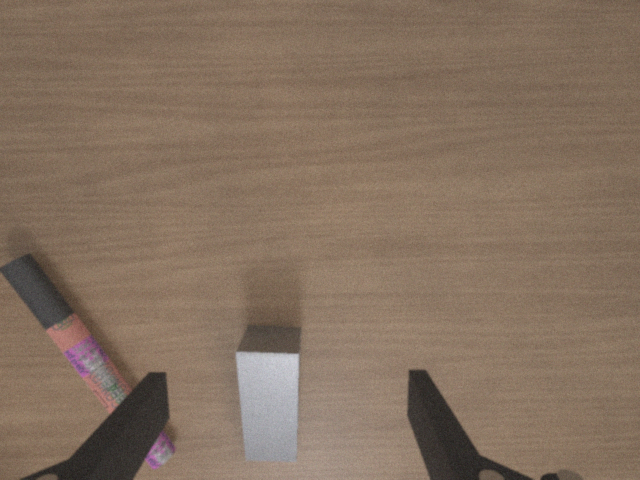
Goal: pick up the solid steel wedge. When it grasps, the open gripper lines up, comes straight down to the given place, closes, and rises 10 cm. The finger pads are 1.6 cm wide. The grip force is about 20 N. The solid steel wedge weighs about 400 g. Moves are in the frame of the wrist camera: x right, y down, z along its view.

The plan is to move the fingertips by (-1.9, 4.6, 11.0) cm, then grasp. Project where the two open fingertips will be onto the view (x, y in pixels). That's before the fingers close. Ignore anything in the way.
(205, 401) and (333, 400)

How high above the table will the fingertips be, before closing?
0.6 cm

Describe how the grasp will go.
It's held firmly, and lifts cleanly.

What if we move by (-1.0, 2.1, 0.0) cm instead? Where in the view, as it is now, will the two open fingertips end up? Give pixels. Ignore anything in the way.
(136, 461) and (376, 459)

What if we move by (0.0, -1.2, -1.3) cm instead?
(150, 369) and (417, 366)

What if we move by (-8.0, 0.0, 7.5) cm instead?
(63, 337) and (214, 336)

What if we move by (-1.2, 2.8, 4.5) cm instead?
(179, 419) and (356, 418)

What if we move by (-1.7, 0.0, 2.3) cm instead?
(146, 371) and (349, 369)

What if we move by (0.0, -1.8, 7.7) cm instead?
(225, 300) and (374, 299)

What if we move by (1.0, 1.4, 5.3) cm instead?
(236, 380) and (405, 378)
